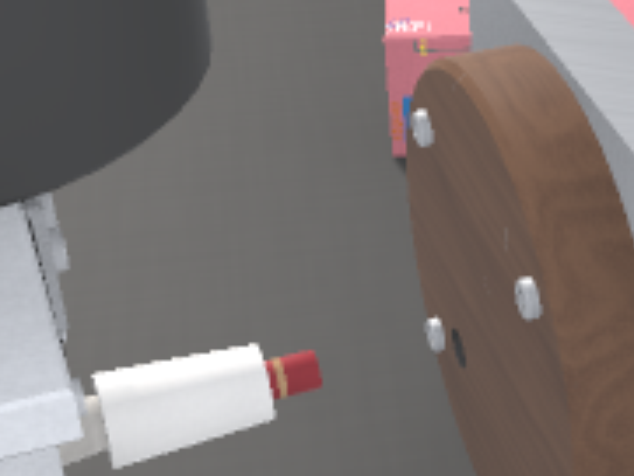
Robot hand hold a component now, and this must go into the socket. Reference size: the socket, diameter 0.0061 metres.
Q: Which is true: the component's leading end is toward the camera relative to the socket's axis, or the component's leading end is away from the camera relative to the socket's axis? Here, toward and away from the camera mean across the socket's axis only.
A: Toward

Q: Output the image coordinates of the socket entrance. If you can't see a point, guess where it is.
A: (458, 348)

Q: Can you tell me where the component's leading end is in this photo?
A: (316, 368)

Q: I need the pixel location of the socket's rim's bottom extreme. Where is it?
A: (463, 368)

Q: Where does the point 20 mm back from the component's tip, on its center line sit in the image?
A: (169, 405)

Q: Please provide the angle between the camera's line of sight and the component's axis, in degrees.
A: 81

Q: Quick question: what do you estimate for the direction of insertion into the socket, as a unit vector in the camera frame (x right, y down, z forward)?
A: [0.90, -0.21, 0.38]

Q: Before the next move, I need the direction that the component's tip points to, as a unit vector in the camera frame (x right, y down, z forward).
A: [0.90, -0.21, 0.39]

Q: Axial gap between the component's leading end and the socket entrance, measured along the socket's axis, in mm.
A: 23.0 mm

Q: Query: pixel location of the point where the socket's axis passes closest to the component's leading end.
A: (307, 386)

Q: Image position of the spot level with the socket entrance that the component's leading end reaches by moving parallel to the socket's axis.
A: (474, 330)
